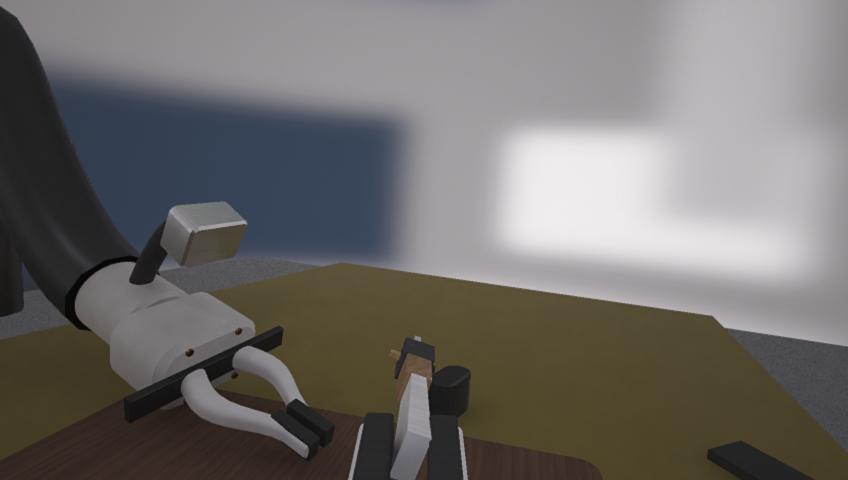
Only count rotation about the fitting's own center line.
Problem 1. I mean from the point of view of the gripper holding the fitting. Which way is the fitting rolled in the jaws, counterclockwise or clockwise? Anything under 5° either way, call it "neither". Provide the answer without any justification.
clockwise
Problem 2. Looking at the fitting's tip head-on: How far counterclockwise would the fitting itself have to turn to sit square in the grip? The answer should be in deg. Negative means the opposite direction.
-18
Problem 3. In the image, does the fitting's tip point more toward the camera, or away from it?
away
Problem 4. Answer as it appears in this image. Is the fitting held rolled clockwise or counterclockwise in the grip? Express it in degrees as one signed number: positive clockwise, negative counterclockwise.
18
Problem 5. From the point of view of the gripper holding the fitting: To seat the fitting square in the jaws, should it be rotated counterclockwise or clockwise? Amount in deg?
counterclockwise, 18°
